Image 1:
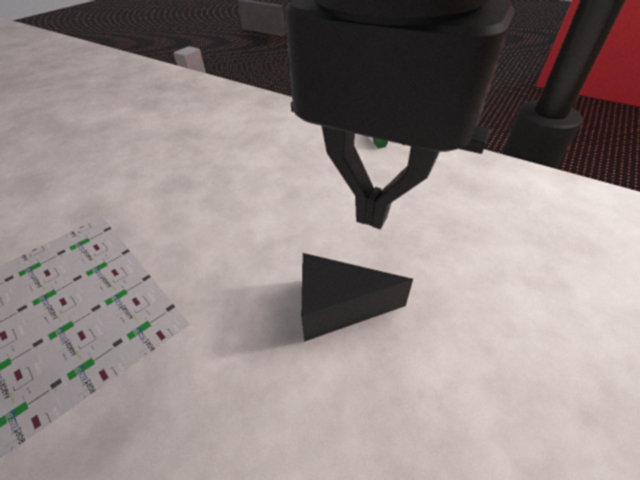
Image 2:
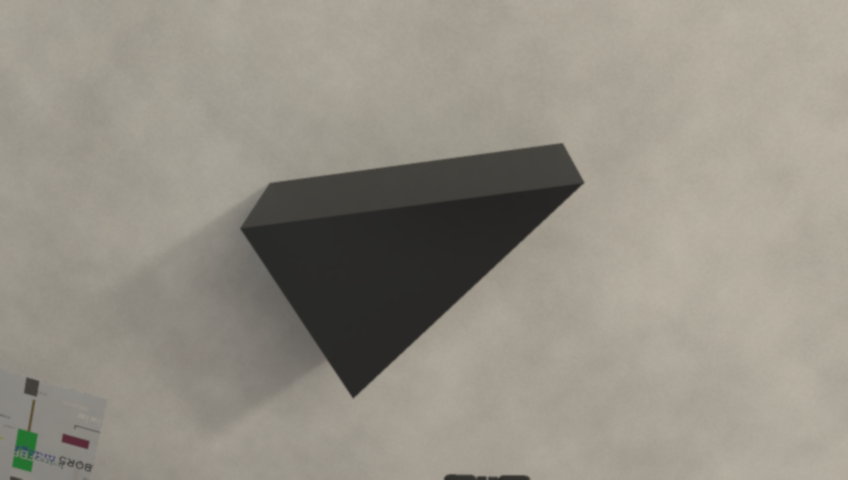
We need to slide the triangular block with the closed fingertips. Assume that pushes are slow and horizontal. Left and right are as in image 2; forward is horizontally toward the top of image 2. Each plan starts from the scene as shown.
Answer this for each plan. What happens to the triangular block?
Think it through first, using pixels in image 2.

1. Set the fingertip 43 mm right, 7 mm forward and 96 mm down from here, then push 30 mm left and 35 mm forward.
Center of mass: [393, 247]
Path: [606, 269] to [516, 160]
Looking along the push, its line passes 51 mm right of the center of mass.
Pushing on the right turns it counterclockwise.
Answer: It slides, and turns counterclockwise by about 25° (seen from above).

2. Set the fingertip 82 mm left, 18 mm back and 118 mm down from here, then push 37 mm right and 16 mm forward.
Center of mass: [393, 247]
Path: [233, 304] to [334, 263]
Looking along the push, its line passes 1 mm right of the center of mass.
That leaves almost no lever to turn it.
Answer: It slides along with almost no turn.

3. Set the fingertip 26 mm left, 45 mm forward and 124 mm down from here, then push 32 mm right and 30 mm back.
Center of mass: [393, 247]
Path: [390, 124] to [486, 211]
Looking along the push, its line passes 27 mm left of the center of mass.
Pushing on the left turns it clockwise.
Answer: It slides, and turns clockwise by about 25° (seen from above).

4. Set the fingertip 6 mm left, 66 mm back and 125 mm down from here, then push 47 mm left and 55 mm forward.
Center of mass: [393, 247]
Path: [447, 406] to [317, 276]
Looking along the push, its line passes 34 mm left of the center of mass.
Pushing on the left turns it clockwise.
Answer: It slides, and turns clockwise by about 40° (seen from above).

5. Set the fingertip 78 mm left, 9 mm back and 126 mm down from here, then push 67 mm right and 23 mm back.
Center of mass: [393, 247]
Path: [246, 272] to [434, 329]
Looking along the push, its line passes 33 mm right of the center of mass.
Pushing on the right turns it counterclockwise.
Answer: It slides, and turns counterclockwise by about 40° (seen from above).
